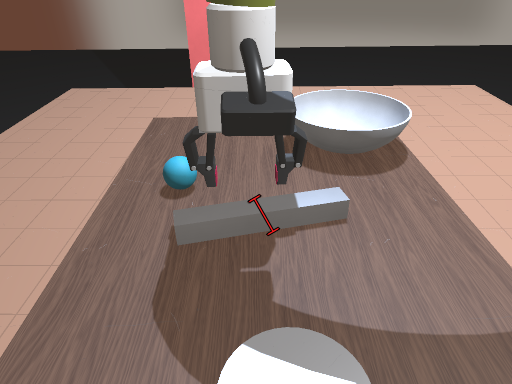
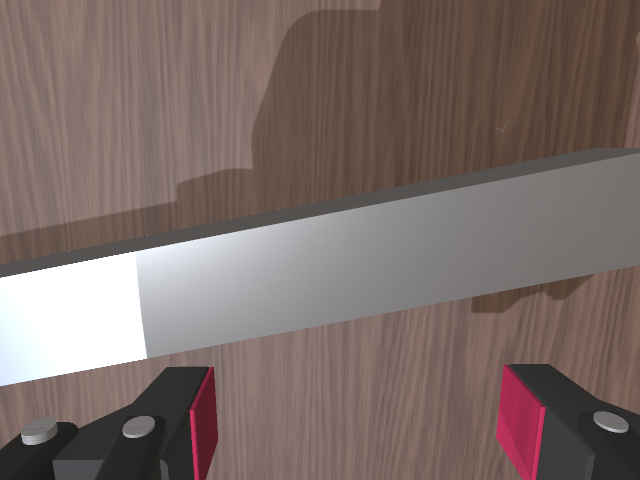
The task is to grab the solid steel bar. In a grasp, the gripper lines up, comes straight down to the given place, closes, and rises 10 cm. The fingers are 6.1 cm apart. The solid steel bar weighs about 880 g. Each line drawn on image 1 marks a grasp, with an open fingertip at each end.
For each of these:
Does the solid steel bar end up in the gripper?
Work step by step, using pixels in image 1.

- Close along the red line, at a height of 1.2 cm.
Open fingertips: [254, 198] and [273, 231]
Way in: clear.
The fingers overlap it by 1.1 cm from their tips.
Width at the pads: 2.7 cm
Once gripped, the pads press on it head-on.
Weight: about 880 g
Center of mass: [262, 214], 0.1 cm horizontally from the middle of where it's gripped
The pads can hold that.
Answer: Yes
